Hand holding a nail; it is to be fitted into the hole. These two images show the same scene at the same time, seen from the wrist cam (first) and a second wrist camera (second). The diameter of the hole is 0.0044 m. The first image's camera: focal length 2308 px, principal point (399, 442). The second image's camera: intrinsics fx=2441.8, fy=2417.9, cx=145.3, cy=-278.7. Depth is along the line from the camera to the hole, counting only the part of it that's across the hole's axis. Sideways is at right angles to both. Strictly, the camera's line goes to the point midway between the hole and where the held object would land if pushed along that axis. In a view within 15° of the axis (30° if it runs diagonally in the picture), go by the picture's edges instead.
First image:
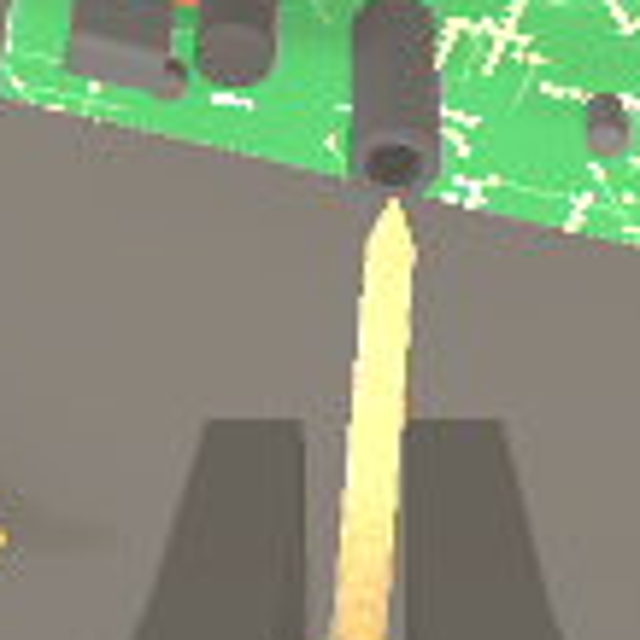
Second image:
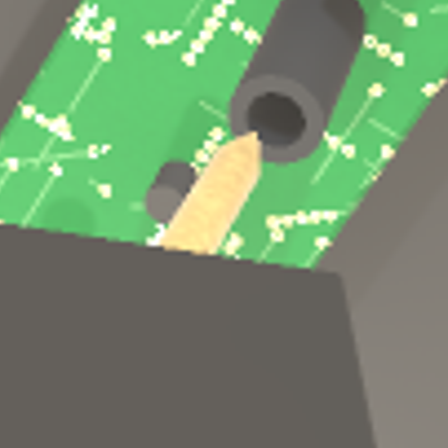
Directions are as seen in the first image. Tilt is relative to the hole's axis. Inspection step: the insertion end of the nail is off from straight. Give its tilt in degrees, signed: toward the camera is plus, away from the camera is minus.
2°
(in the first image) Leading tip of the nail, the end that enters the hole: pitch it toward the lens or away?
Away
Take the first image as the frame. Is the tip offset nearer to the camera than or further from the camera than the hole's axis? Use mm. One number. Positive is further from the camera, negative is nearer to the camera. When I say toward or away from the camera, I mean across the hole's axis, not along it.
0.9
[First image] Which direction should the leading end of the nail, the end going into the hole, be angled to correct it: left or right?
left
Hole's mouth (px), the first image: (393, 165)
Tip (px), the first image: (394, 199)
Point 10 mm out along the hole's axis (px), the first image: (393, 254)
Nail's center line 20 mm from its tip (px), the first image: (378, 394)
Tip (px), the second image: (254, 135)
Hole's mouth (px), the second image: (275, 120)
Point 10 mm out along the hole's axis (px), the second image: (244, 186)
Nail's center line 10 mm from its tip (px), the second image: (218, 195)
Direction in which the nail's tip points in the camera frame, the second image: [0.29, -0.25, 0.92]
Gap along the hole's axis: 2.9 mm
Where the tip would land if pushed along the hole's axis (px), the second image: (263, 116)
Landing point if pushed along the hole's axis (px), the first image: (394, 175)
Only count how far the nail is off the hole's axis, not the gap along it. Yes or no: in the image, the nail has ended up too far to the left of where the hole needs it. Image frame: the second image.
Yes
